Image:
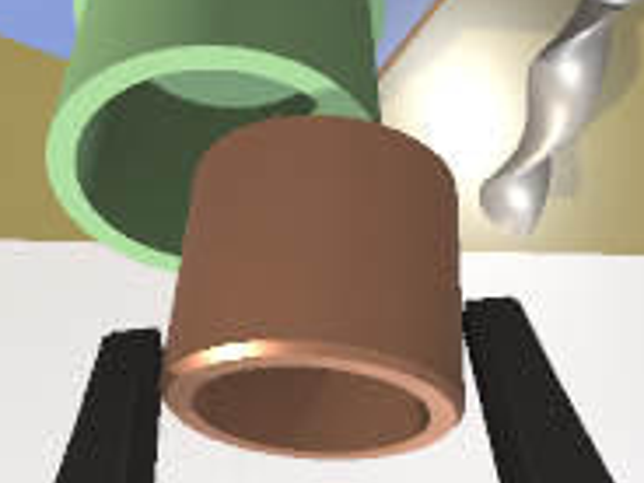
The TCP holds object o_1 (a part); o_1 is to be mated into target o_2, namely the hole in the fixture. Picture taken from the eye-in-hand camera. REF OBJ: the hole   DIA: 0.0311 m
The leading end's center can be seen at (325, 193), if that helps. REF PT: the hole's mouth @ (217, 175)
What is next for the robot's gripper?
Tilt the part's tail end 4 degrees to the right and 9 degrees toward the viewer, pivoting on its leading end. Shift the part 11.8 mm to the left. Then push it straight in.

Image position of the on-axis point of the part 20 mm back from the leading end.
(313, 373)

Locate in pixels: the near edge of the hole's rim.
(214, 69)

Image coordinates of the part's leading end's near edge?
(332, 115)

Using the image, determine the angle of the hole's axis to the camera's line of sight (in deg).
48 degrees

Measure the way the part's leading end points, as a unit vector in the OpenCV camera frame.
[0.06, -0.77, 0.64]

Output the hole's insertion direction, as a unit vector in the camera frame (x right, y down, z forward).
[-0.02, -0.66, 0.75]

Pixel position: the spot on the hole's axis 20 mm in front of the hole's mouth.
(204, 333)

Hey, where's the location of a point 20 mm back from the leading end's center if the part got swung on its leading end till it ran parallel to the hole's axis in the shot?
(331, 357)

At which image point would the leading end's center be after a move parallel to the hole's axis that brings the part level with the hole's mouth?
(325, 174)
